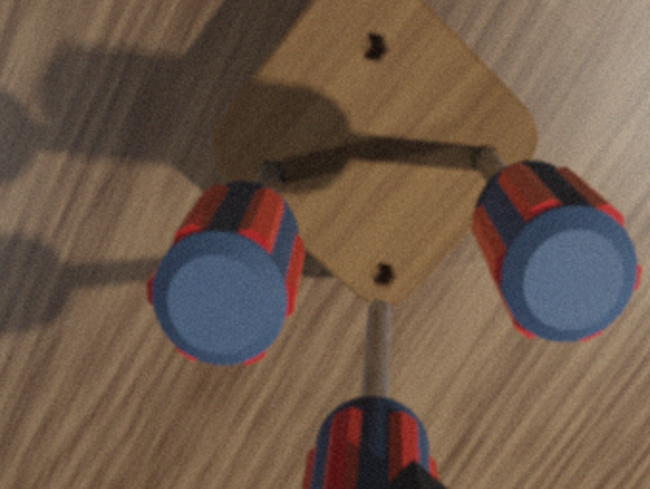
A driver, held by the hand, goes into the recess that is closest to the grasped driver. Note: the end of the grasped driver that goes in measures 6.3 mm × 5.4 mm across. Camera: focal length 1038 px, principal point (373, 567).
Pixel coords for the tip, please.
(379, 309)

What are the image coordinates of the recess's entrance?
(382, 275)

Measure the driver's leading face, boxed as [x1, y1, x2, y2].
[368, 298, 390, 319]

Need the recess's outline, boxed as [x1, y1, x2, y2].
[371, 263, 393, 286]

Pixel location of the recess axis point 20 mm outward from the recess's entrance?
(384, 293)

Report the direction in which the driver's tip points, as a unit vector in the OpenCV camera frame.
[0.02, -0.53, 0.85]

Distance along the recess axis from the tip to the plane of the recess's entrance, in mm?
Hard to tell from nearly end-on: probably 12 to 44 mm. A look from the side would help.

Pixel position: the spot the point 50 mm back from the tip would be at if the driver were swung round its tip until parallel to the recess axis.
(384, 371)

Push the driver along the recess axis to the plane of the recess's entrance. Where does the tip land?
(377, 286)

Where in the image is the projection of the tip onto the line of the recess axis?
(384, 297)

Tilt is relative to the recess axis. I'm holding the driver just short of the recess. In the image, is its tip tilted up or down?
Up

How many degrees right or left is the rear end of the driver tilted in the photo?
2.2° left.

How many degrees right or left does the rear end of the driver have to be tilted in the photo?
2.2° right.

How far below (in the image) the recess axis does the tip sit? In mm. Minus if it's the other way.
3

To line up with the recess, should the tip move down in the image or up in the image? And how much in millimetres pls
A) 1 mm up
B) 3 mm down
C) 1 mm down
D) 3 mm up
D

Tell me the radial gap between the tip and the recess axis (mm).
3 mm
